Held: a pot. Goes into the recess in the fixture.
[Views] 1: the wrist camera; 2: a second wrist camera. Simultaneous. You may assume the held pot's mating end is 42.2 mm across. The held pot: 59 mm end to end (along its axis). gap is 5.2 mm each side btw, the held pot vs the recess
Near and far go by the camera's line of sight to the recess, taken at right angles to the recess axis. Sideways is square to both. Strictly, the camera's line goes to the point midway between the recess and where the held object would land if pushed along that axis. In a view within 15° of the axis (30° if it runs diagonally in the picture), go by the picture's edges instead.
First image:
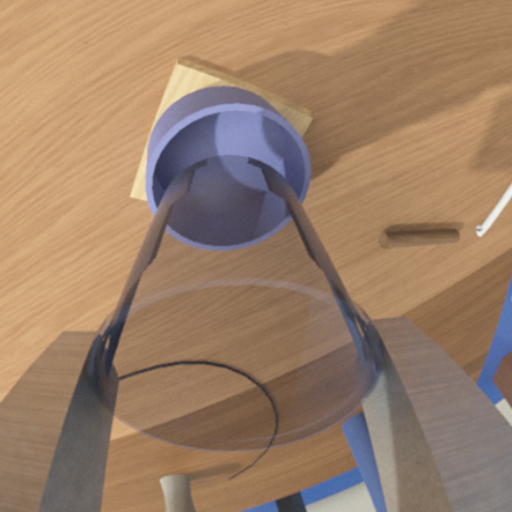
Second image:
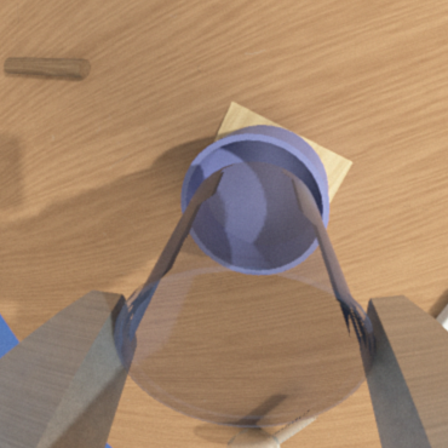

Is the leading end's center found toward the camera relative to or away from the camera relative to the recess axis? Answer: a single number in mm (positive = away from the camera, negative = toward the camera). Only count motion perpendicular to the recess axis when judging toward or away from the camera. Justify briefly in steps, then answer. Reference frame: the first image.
The first image: leading end at (229, 222), recess at (231, 185)
The second image: leading end at (253, 222), recess at (252, 209)
Let g be the gap along the axis, d the offset away from the first image's camera, and s the offset to the right in the first image
s ≈ -4.2 mm
In the first image it looks 10.2 mm out along the axis: 0.51 g + 0.86 d + 0.03 s = 10.2
In the second image it looks 3.6 mm out along the axis: 0.4 g - 0.69 d + 0.6 s = 3.6
Solving: g = 17.8 mm, d = 1.5 mm
So: +1.5
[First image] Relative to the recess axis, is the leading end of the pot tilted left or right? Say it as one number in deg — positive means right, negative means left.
+7
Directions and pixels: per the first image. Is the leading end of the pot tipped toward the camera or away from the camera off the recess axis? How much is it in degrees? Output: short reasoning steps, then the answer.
If it were straight, the pot would be seen about 37° from end-on
It's seen about 29° from end-on
Its tail end leans 37 - 29 = 8° toward the camera, so its leading end points away from the camera
So: 8° away
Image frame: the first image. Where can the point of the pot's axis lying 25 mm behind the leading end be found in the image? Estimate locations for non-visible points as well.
(231, 273)
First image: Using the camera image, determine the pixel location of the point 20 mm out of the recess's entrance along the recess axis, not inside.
(243, 218)
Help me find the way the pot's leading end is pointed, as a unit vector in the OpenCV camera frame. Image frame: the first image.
[-0.04, -0.61, 0.80]
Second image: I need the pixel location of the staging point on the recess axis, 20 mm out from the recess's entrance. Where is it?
(240, 230)
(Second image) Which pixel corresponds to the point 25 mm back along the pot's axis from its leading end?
(249, 268)
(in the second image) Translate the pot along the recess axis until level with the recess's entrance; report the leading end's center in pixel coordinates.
(262, 204)
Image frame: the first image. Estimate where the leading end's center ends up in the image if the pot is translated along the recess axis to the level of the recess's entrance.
(220, 192)
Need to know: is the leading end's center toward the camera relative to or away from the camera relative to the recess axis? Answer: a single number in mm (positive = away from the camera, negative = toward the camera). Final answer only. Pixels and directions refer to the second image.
-3.7
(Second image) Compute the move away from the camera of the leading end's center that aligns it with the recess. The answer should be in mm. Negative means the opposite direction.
+3.7
